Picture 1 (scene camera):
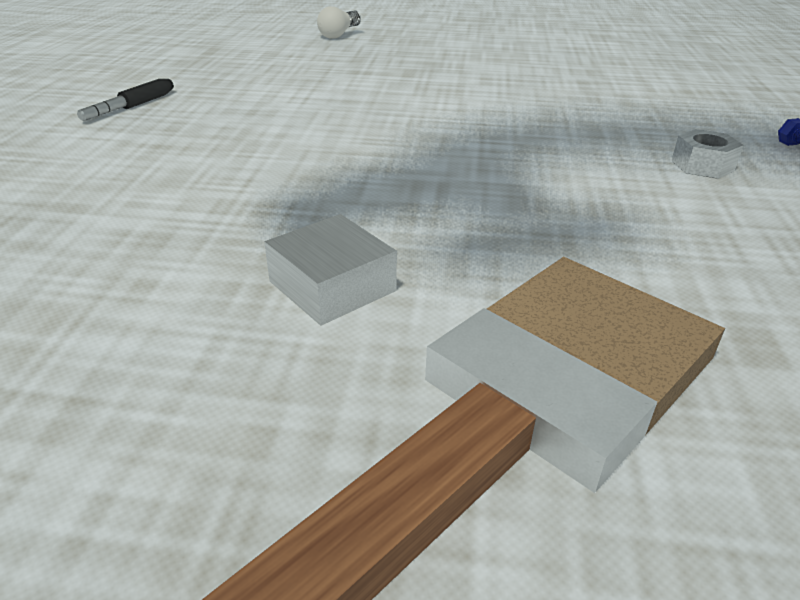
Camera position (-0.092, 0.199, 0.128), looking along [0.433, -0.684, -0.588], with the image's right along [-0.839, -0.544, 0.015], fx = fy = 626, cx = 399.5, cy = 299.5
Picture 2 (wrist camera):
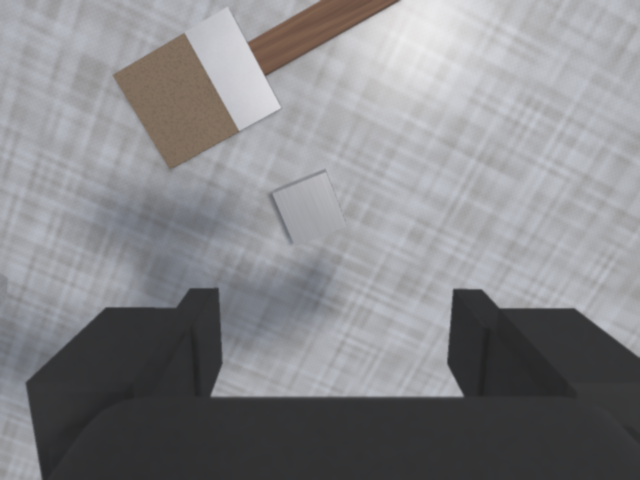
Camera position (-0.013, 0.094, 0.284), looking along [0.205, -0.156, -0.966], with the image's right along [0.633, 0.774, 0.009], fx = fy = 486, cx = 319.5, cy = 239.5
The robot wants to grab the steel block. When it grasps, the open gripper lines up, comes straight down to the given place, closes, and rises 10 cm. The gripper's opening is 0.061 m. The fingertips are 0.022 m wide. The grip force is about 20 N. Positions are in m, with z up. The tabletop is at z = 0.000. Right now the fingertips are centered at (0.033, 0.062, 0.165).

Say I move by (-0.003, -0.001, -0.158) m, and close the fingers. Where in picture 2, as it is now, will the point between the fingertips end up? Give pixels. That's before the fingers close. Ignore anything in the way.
(318, 206)

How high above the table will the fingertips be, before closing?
0.007 m

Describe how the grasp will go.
It's held firmly, and lifts cleanly.

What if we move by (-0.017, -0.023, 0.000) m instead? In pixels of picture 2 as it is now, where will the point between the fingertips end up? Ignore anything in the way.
(229, 332)

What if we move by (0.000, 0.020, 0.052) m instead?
(446, 394)

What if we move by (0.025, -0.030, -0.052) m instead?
(311, 359)

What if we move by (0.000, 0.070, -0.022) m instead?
(519, 152)

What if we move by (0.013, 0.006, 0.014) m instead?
(390, 373)

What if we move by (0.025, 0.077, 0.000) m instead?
(634, 216)

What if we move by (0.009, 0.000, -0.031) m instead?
(349, 306)
